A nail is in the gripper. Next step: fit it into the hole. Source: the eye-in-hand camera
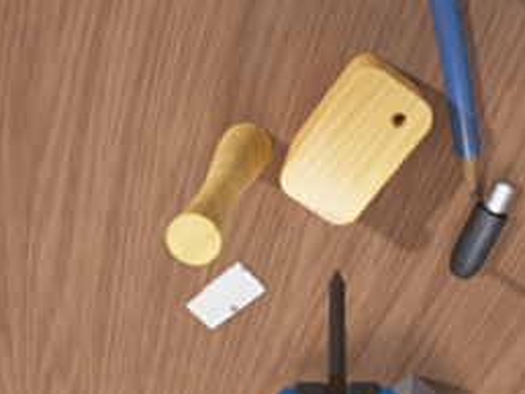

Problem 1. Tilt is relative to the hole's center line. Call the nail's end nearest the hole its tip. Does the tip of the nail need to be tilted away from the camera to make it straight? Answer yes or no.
yes
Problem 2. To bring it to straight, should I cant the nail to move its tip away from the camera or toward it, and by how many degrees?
Tip away from the camera, 4°
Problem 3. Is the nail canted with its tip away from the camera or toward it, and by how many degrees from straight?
Tip toward the camera, 4°
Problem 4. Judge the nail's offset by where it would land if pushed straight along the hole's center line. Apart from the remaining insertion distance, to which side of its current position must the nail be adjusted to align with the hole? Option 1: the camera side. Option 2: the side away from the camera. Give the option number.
1
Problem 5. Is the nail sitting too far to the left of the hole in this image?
Yes
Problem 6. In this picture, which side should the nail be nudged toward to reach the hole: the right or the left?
It should be nudged toward the right.
